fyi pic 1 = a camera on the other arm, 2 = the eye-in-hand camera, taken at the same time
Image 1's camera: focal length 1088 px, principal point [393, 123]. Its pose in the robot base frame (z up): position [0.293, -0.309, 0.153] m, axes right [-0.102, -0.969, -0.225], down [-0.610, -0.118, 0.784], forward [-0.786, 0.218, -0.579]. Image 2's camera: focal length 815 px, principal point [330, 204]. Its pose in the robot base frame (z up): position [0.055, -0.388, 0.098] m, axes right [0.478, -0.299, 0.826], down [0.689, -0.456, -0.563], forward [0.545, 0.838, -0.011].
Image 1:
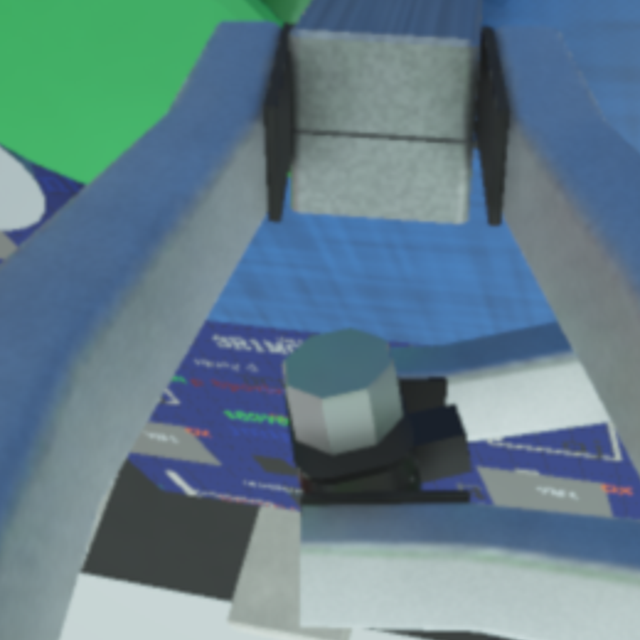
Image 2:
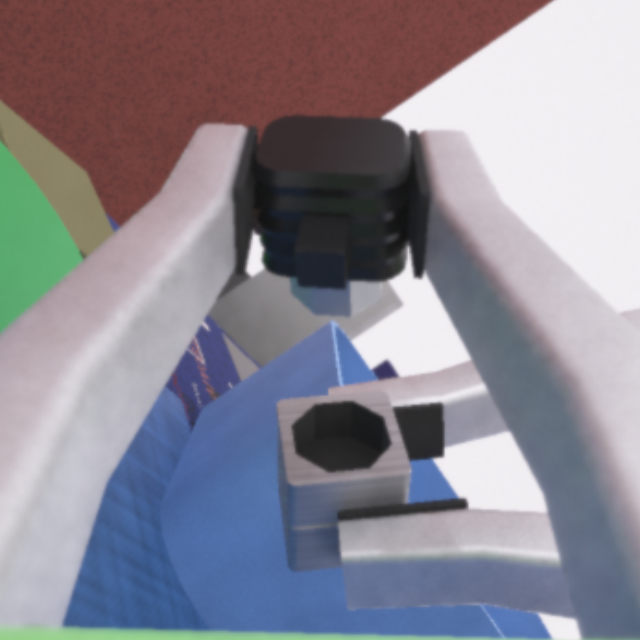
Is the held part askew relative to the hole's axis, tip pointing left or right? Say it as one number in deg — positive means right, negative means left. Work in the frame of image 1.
-9
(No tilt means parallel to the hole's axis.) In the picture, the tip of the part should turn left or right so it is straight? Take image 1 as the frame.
right
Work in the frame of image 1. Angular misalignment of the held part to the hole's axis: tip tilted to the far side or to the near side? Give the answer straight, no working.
Near side
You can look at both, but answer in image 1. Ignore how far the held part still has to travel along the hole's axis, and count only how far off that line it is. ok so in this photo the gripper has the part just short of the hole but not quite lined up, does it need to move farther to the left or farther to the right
farther to the right
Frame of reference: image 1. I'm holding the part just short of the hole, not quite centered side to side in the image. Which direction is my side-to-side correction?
Rightward.
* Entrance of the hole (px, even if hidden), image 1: [387, 180]
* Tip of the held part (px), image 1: [337, 361]
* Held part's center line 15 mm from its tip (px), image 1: [351, 440]
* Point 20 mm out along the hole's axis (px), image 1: [383, 307]
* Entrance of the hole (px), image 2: [341, 434]
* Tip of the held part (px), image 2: [337, 286]
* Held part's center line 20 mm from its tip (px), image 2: [334, 199]
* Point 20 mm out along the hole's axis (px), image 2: [344, 352]
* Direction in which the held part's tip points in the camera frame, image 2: [0.04, 0.79, 0.61]
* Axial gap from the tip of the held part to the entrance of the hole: 30.0 mm
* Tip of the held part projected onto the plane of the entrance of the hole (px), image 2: [333, 411]
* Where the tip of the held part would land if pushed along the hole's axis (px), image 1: [339, 176]
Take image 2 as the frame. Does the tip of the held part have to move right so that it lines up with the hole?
Yes
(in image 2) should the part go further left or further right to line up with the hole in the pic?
further right
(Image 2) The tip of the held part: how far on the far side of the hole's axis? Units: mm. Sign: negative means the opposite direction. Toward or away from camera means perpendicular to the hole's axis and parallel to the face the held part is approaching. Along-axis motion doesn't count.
6.5
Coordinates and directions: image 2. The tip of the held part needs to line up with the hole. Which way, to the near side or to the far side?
Near side
